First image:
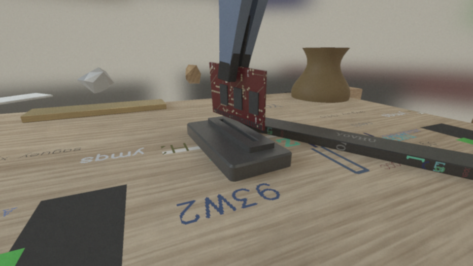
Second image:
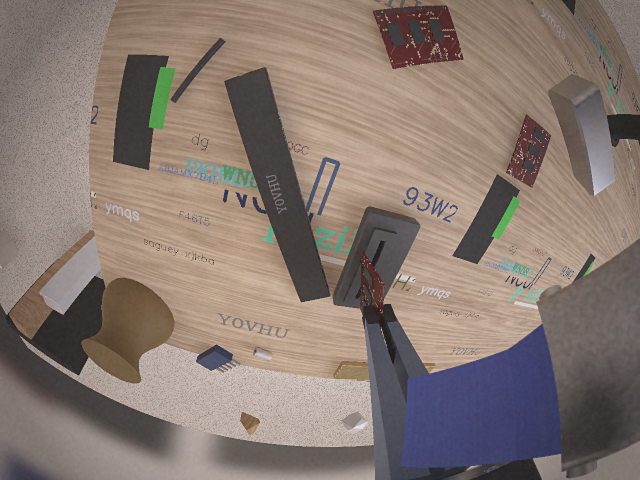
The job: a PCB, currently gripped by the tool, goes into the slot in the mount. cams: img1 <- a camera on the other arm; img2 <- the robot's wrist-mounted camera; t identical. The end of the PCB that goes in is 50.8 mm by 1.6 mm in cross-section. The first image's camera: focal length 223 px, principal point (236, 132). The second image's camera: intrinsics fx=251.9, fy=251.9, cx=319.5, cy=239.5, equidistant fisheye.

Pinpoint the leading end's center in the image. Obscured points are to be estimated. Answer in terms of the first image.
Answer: (236, 120)
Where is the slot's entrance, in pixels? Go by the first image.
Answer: (236, 128)
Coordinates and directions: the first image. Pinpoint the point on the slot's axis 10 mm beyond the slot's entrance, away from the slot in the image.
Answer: (236, 114)
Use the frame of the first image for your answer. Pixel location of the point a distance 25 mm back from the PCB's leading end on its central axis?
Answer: (235, 86)
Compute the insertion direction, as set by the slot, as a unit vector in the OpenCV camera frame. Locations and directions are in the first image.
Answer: [-0.01, 0.94, 0.34]
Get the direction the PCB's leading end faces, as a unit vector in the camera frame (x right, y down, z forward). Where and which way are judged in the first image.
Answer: [0.02, 0.89, 0.45]
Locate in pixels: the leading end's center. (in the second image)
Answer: (361, 282)
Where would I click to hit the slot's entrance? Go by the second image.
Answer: (369, 272)
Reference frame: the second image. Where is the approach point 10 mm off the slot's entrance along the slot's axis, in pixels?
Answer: (372, 281)
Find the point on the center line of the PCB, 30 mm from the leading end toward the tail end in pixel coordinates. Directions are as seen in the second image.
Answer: (376, 310)
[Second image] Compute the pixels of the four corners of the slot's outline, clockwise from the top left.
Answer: (381, 240), (385, 241), (359, 299), (355, 298)
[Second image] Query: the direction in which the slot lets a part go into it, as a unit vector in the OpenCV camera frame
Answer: [-0.06, -0.50, 0.86]
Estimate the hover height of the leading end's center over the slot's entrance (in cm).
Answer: 0.34 cm
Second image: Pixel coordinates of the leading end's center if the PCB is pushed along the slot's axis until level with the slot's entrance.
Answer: (360, 279)
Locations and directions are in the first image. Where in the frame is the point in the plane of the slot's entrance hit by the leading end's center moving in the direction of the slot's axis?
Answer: (236, 124)
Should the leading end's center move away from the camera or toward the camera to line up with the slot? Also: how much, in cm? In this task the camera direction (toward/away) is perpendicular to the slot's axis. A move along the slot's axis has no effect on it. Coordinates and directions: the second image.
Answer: toward, 0.38 cm
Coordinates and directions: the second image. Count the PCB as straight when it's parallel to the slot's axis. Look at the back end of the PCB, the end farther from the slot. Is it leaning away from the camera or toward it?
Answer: Toward it
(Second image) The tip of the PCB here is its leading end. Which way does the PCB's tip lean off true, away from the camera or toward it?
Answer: Away
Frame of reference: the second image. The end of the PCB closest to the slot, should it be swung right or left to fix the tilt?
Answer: It should be swung right.
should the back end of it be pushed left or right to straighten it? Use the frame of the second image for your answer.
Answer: left
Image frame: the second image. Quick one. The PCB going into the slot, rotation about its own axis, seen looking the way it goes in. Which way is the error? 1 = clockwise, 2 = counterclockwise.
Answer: 2
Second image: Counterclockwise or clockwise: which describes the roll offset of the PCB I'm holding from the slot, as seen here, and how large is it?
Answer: Counterclockwise, 18°.
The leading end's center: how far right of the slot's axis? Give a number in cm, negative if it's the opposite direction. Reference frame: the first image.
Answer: 0.01
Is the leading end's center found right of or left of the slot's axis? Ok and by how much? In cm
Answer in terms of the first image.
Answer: right, 0.01 cm
